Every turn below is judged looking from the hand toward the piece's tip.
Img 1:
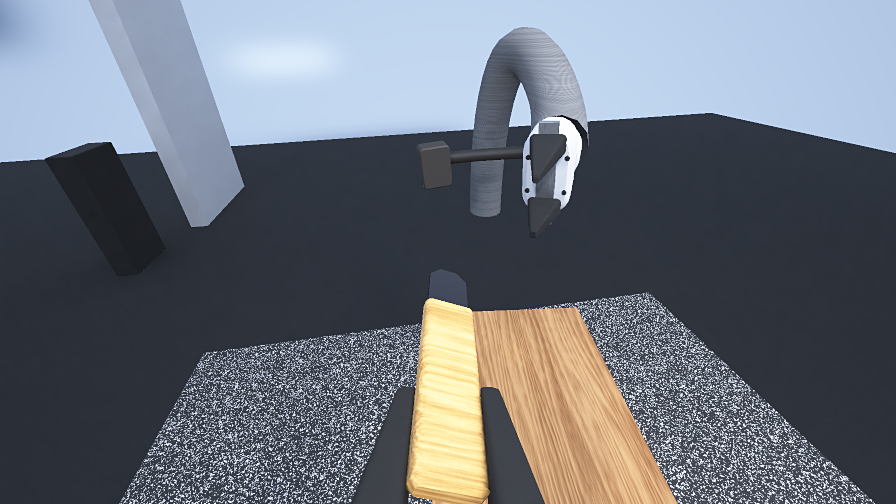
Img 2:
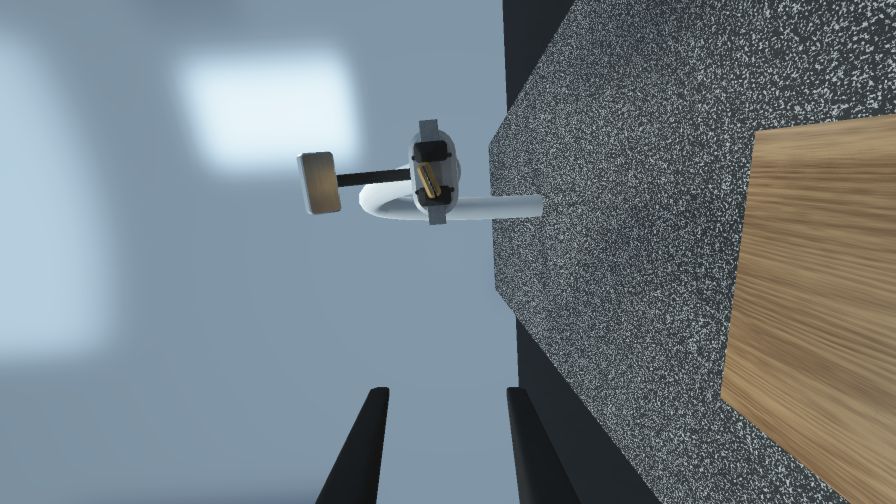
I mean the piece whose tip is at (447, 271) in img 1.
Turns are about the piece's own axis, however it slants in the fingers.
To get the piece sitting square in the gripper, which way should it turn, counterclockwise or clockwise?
counterclockwise

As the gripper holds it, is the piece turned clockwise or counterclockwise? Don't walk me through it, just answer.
clockwise
